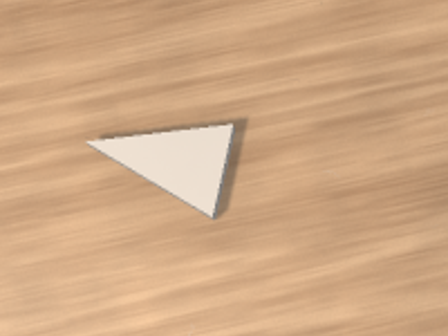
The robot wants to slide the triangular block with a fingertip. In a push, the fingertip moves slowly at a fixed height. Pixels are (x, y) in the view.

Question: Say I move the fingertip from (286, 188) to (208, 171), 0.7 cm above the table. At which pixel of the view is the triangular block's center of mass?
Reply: (178, 163)

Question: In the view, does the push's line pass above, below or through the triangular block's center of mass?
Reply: Through it

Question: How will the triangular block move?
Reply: It slides along with almost no turn.
